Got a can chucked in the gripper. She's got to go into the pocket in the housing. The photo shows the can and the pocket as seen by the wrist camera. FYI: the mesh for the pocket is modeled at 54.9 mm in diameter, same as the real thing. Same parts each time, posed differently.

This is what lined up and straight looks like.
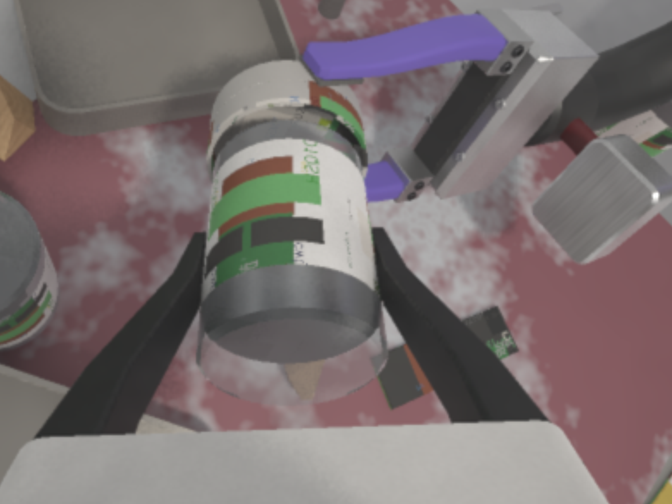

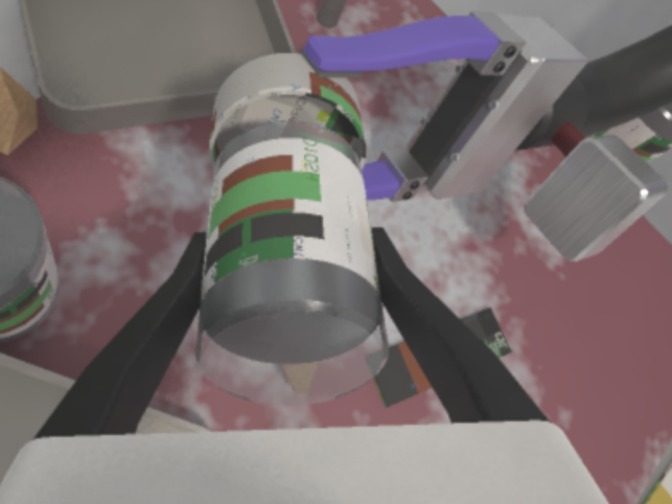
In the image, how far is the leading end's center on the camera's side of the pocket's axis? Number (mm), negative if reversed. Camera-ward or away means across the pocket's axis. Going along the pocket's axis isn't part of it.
0.0
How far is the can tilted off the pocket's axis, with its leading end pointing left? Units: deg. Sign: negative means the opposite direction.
0
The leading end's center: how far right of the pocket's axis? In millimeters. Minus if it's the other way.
-0.2
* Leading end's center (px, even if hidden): (288, 176)
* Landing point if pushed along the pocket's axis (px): (287, 156)

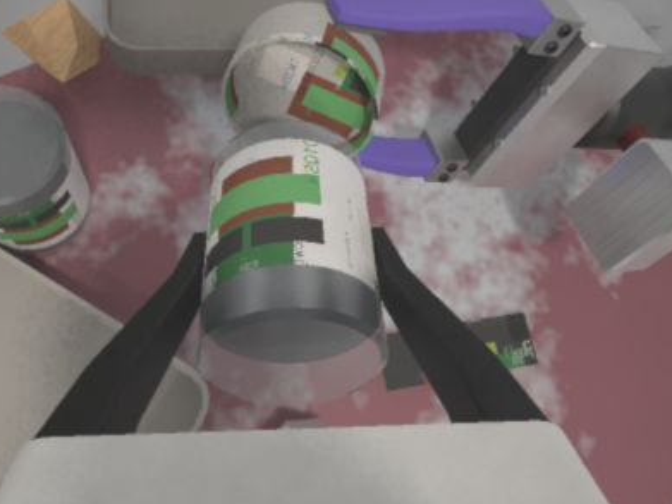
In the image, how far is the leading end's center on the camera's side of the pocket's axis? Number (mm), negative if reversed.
-12.6
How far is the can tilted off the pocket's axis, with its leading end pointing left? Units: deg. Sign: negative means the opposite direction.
+13
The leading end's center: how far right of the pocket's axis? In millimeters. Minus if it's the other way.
+3.6
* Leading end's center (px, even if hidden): (288, 174)
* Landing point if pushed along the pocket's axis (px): (299, 136)

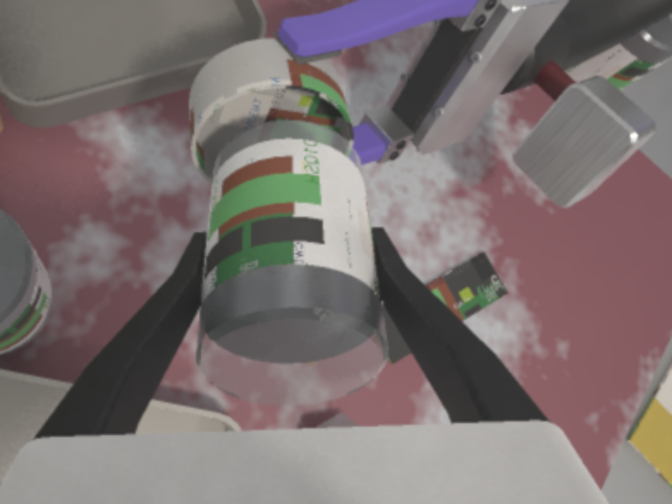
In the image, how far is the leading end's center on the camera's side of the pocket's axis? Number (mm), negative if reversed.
-5.8
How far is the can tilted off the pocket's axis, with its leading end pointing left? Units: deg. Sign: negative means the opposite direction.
-6
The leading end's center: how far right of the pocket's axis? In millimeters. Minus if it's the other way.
+3.5
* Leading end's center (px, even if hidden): (288, 174)
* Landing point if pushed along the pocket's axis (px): (285, 157)

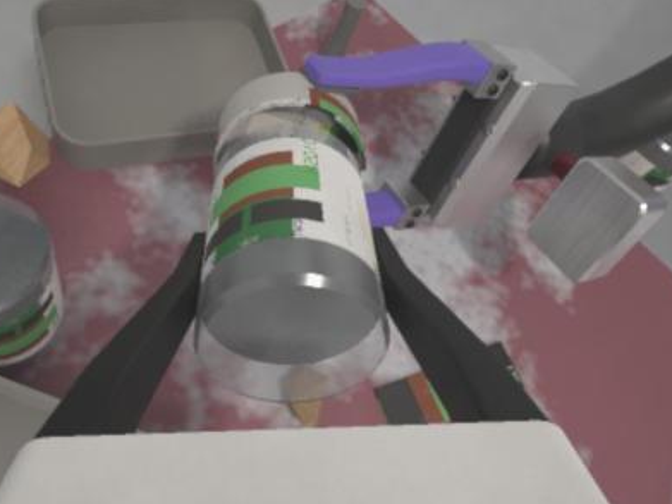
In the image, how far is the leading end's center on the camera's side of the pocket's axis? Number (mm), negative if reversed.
+2.3
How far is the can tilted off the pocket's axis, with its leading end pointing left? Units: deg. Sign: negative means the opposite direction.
0
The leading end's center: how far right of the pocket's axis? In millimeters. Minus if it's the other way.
-0.7
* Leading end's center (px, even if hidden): (288, 183)
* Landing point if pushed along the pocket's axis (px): (287, 165)

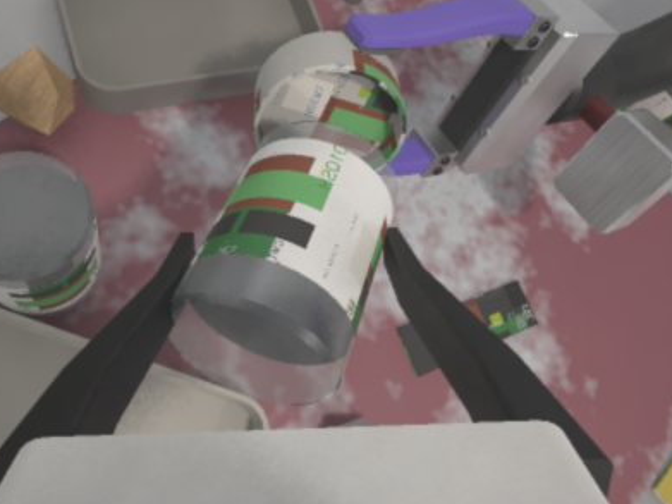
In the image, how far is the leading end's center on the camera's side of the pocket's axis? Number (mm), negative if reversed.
-0.6
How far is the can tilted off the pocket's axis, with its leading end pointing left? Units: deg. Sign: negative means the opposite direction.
-20
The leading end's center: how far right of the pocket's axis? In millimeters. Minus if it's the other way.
-2.8
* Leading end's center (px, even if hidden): (326, 177)
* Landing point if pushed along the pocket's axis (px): (323, 135)
